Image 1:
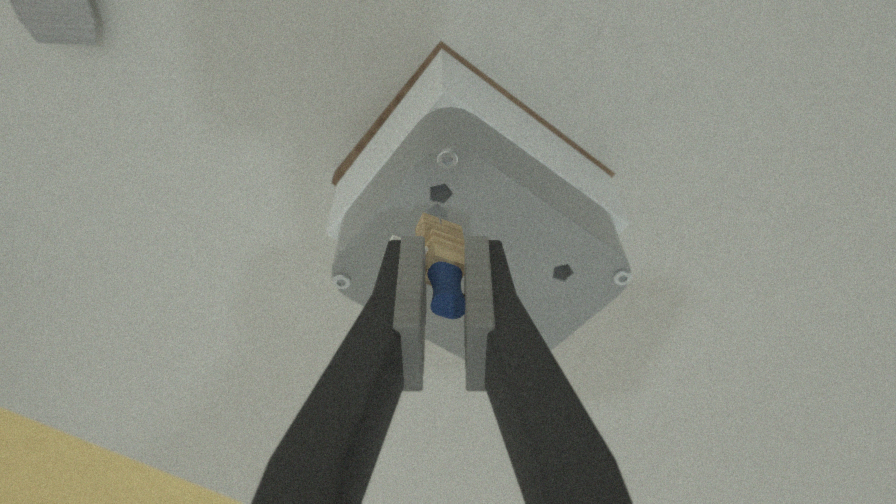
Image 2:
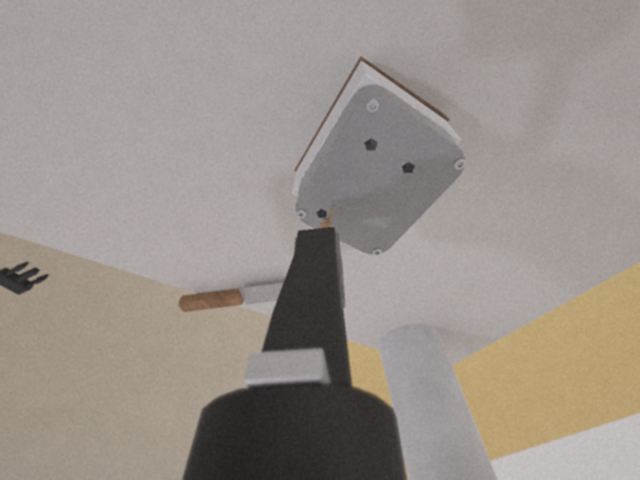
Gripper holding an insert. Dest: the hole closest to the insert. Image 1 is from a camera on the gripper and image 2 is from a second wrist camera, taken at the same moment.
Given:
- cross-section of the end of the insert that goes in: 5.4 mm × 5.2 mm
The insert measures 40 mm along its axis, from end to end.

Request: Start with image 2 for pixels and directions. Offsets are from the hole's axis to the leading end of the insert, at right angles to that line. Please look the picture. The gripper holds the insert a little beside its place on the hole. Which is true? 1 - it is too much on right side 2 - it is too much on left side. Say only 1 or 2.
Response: 1

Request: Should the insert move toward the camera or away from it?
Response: toward

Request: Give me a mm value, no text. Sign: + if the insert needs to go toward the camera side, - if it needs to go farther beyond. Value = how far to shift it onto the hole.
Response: 1

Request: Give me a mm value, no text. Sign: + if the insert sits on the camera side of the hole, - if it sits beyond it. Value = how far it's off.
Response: -1

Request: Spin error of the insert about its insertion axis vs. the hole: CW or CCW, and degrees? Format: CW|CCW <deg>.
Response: CCW 13.0

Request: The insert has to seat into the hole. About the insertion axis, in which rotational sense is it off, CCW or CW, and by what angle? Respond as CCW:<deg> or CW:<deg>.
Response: CCW:13.0

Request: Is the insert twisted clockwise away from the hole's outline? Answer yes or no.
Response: No
